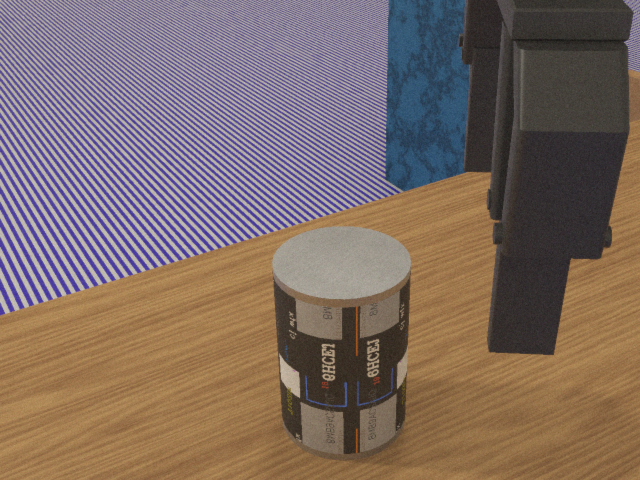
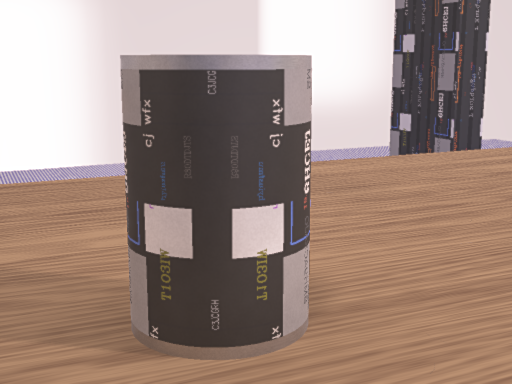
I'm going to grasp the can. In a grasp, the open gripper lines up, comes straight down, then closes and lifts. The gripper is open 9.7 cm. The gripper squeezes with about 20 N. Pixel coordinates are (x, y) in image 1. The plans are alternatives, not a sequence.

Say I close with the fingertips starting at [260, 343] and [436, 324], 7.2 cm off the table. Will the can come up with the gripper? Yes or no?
Yes

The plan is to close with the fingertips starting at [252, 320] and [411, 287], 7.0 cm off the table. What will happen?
It's held firmly, and lifts cleanly.

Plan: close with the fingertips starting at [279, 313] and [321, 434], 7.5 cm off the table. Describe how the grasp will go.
A finger hits the can on the way in.

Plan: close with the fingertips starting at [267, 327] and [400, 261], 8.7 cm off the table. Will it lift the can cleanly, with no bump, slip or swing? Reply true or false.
true

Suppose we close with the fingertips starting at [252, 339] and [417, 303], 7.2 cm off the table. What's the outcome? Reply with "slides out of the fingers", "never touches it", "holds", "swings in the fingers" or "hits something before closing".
holds

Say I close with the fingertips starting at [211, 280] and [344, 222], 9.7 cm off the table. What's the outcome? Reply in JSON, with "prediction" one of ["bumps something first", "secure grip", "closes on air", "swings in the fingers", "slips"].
{"prediction": "closes on air"}
